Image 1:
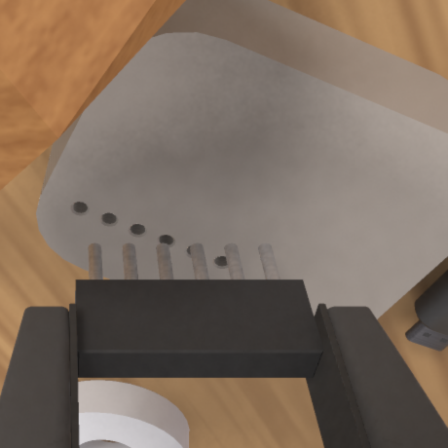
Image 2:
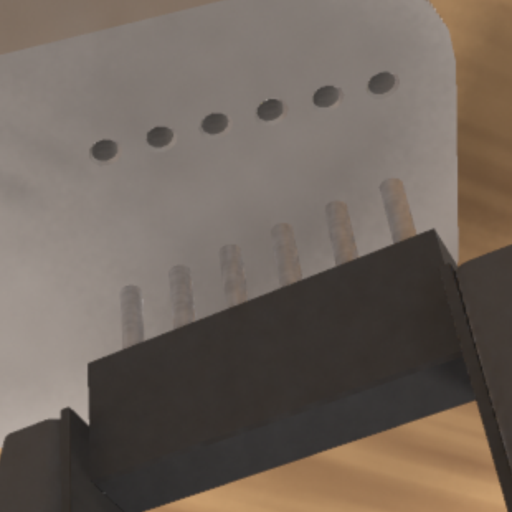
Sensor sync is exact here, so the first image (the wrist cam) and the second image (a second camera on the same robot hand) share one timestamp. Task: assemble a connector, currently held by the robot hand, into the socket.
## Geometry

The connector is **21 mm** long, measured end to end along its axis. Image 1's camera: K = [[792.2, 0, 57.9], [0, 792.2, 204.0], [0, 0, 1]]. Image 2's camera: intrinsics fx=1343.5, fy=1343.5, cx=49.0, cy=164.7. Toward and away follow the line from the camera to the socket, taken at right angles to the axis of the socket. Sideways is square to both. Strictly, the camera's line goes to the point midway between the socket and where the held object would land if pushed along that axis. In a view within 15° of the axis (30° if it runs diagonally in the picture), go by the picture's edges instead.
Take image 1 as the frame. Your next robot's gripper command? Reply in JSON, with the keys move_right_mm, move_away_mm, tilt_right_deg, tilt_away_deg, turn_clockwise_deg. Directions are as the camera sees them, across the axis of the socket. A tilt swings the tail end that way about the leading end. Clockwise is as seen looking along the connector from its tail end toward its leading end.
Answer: {"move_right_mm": -4.4, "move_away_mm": 6.0, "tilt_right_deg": -8, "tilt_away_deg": -1, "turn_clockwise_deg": 21}

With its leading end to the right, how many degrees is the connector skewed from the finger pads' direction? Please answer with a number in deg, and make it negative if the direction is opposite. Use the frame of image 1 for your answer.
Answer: 0.0
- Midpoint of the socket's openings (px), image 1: x=151, y=236
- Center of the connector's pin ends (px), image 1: x=179, y=247
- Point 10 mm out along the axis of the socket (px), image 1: x=148, y=281
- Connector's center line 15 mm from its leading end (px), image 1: x=192, y=328
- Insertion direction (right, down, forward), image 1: [0.14, -0.67, 0.73]
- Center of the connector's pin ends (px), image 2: x=255, y=241
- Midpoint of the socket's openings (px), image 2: x=243, y=118
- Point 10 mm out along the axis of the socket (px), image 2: x=271, y=190
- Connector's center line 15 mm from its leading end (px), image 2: x=276, y=377
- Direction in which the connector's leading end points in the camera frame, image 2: [0.00, -0.68, 0.73]
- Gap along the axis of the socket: 8.1 mm
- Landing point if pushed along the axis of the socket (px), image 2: x=234, y=182
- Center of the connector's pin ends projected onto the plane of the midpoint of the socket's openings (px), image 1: x=181, y=210

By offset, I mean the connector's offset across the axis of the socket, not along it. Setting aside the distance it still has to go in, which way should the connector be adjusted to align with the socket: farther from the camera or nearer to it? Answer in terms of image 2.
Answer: Nearer

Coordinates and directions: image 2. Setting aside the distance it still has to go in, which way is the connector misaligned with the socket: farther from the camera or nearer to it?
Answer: Farther
